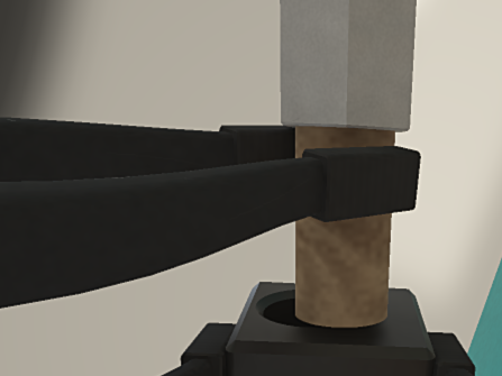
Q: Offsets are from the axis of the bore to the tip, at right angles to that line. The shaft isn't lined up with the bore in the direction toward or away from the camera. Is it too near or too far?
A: Too near
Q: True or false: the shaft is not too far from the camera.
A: True
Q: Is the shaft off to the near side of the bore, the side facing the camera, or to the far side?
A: near
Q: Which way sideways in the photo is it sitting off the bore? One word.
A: right
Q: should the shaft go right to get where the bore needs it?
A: no
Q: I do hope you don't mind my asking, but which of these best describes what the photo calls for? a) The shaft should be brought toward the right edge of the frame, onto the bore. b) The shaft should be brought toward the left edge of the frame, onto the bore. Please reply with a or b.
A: b
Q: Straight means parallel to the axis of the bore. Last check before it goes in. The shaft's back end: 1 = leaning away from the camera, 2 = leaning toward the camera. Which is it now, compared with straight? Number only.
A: 1
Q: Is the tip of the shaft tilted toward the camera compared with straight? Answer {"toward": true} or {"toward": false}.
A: {"toward": true}
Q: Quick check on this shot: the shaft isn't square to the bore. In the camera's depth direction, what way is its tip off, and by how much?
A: Toward the camera, 6°
